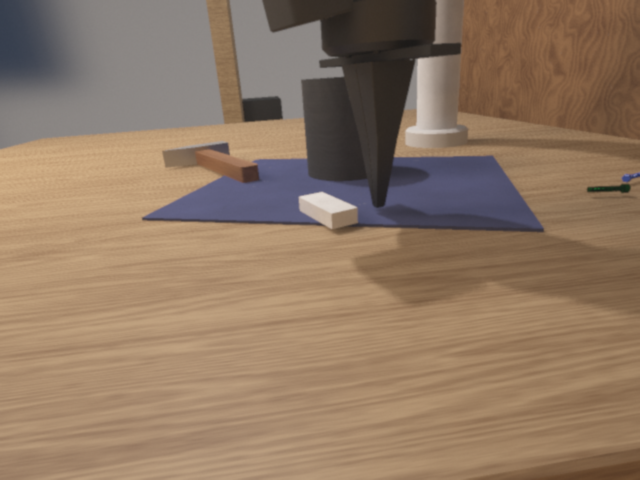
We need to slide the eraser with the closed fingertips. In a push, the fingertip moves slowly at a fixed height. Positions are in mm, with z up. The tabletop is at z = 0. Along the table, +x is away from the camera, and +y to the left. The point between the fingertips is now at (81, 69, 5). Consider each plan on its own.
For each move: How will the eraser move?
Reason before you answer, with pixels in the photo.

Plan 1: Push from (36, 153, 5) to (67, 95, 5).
Center of mass: (326, 209)
Path: (262, 233) to (346, 214)
Looking along the push, its line passes 17 mm right of the center of mass.
Pushing on the right turns it counterclockwise.
Answer: It slides, and turns counterclockwise by about 35° (seen from above).

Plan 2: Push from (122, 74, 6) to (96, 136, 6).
Center of mass: (326, 209)
Path: (366, 191) to (293, 204)
Looking along the push, its line passes 26 mm right of the center of mass.
Pushing on the right turns it counterclockwise.
Answer: It slides, and turns counterclockwise by about 45° (seen from above).

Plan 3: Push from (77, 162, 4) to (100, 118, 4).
Center of mass: (326, 209)
Path: (259, 216) to (315, 204)
Looking along the push, its line passes 23 mm left of the center of mass.
Pushing on the left turns it clockwise.
Answer: It slides, and turns clockwise by about 25° (seen from above).

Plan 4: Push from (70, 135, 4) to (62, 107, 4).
Center of mass: (326, 209)
Path: (292, 217) to (330, 218)
Looking along the push, its line passes 16 mm right of the center of mass.
Pushing on the right turns it counterclockwise.
Answer: It slides, and turns counterclockwise by about 20° (seen from above).

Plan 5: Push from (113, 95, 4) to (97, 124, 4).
Center of mass: (326, 209)
Path: (343, 198) to (309, 205)
Looking along the push, its line passes 23 mm right of the center of mass.
Pushing on the right turns it counterclockwise.
Answer: It slides, and turns counterclockwise by about 30° (seen from above).
